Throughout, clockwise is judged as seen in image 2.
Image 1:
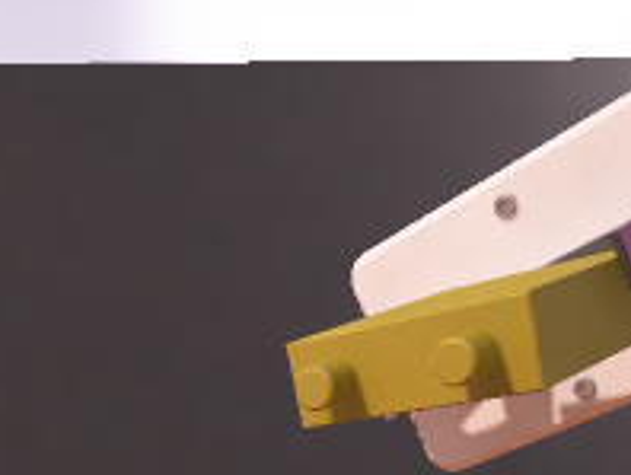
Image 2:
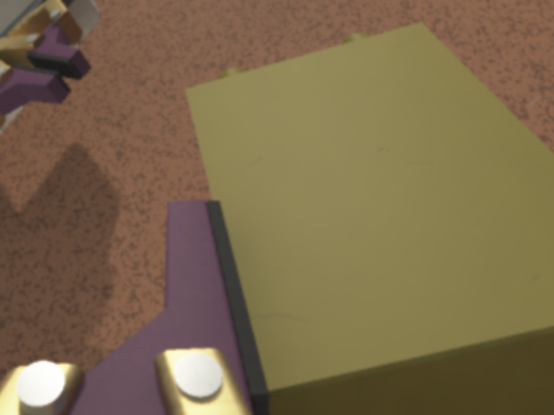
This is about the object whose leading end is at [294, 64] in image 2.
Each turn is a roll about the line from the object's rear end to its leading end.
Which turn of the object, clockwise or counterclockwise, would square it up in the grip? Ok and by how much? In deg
clockwise, 14°
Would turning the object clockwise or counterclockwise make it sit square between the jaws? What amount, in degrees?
clockwise, 14°
